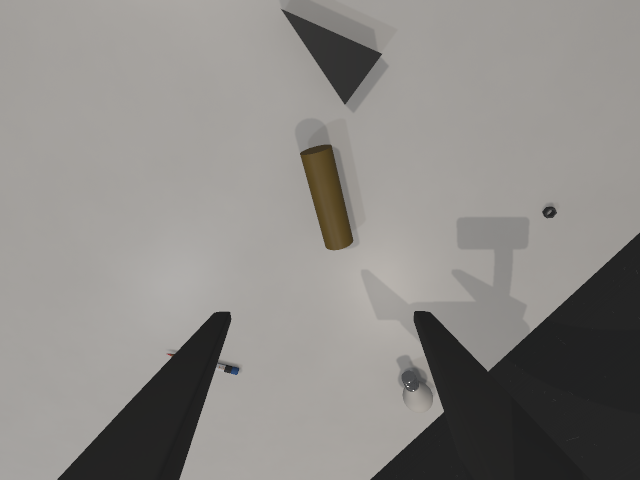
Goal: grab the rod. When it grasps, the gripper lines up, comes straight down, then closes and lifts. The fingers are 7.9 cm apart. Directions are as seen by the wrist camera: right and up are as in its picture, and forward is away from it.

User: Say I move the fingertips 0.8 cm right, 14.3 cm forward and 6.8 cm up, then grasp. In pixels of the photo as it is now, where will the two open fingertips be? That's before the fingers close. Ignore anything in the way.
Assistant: [284, 198] and [376, 198]

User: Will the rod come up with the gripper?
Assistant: No.

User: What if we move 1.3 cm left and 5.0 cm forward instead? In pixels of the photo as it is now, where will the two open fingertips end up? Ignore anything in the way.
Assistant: [231, 296] and [366, 296]

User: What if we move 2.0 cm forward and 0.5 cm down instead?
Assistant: [241, 317] and [402, 316]
